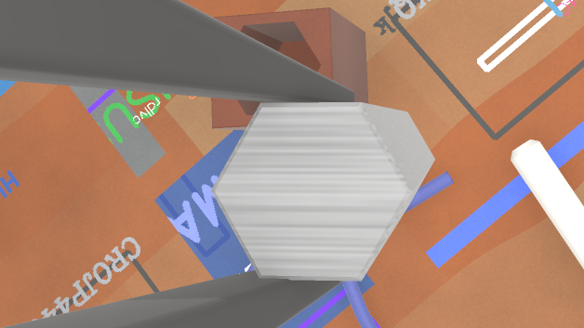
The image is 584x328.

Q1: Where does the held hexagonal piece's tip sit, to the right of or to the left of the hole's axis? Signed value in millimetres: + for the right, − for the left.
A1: 31.1
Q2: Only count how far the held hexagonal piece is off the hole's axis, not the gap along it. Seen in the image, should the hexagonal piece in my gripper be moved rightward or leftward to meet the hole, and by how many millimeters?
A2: Leftward, 31.1 mm
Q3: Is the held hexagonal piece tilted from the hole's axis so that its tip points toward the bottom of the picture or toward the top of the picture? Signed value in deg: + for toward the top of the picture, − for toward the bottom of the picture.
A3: 1.7
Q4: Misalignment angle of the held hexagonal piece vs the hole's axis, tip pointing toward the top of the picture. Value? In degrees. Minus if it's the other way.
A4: 1.7
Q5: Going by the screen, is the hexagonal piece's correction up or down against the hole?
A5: The correction is up on the screen.
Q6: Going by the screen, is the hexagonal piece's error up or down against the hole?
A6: The error is down on the screen.
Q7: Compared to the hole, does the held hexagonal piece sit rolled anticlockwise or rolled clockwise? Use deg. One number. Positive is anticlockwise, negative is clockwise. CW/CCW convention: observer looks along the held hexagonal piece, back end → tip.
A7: -2.8
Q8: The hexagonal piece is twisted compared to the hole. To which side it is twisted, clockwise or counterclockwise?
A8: Clockwise
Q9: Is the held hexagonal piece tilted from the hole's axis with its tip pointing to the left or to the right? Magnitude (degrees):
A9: 4.7 deg left
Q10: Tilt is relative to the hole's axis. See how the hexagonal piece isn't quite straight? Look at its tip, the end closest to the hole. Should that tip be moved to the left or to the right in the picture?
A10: Right
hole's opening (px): [270, 68]
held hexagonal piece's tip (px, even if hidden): [380, 159]
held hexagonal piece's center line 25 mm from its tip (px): [370, 163]
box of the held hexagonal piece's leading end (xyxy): [333, 114, 429, 204]
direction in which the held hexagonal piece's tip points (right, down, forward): [0.11, 0.04, 0.99]
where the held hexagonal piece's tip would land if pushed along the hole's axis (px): [381, 159]
